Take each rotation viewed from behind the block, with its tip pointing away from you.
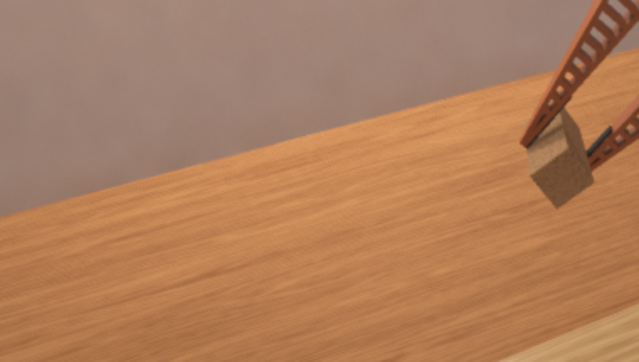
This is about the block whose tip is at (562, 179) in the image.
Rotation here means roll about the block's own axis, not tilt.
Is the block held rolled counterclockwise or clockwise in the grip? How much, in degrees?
counterclockwise, 13 degrees
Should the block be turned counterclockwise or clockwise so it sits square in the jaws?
clockwise
